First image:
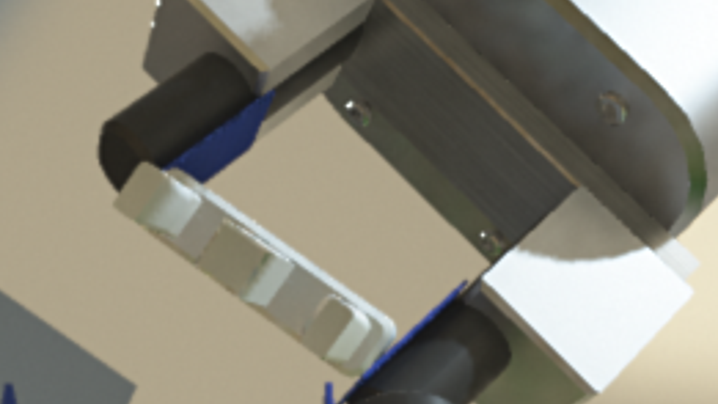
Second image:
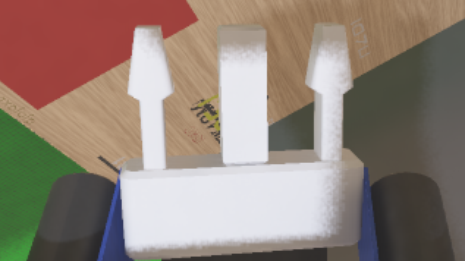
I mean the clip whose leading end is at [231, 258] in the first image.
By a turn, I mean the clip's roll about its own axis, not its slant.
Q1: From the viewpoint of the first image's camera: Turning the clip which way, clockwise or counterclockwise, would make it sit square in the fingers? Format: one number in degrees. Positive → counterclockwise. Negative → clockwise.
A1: -10

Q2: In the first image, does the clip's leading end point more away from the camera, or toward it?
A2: Toward
